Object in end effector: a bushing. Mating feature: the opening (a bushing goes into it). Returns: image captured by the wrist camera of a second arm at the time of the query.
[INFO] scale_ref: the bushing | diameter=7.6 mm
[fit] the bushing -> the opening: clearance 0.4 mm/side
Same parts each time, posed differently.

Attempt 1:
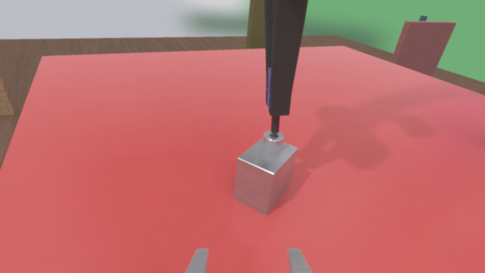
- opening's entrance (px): (274, 135)
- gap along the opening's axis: 4.4 mm

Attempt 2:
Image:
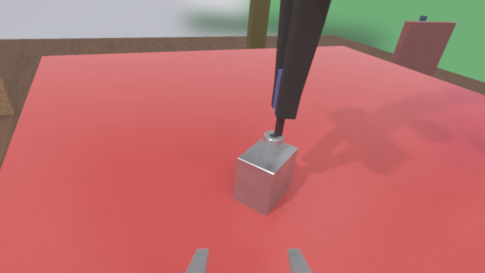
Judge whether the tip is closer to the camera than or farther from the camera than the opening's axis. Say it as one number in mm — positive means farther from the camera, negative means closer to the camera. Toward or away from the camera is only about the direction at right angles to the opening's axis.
-5.8
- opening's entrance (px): (274, 135)
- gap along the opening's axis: 4.8 mm

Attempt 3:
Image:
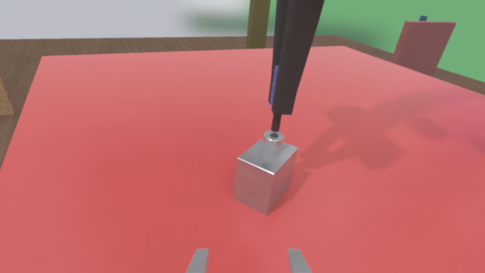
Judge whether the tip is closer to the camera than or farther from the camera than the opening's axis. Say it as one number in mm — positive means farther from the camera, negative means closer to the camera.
0.0
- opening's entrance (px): (274, 135)
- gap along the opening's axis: 5.6 mm

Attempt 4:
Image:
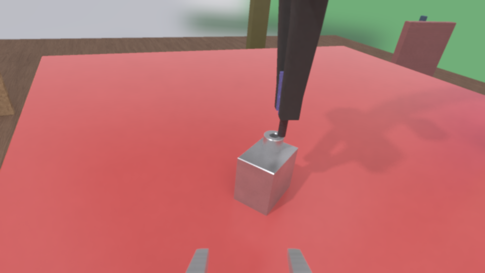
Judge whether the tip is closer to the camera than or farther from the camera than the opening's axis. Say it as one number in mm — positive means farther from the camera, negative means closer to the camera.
-3.0
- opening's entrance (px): (274, 135)
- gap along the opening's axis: 2.9 mm

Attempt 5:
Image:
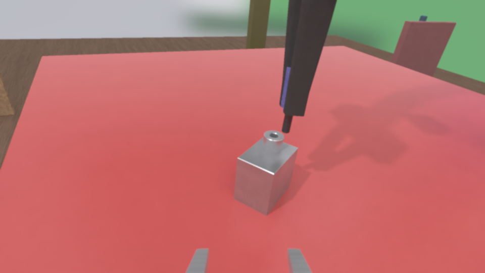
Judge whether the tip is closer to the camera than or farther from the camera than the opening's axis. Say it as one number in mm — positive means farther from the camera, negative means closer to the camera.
2.5
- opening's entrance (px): (274, 135)
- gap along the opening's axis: 5.2 mm
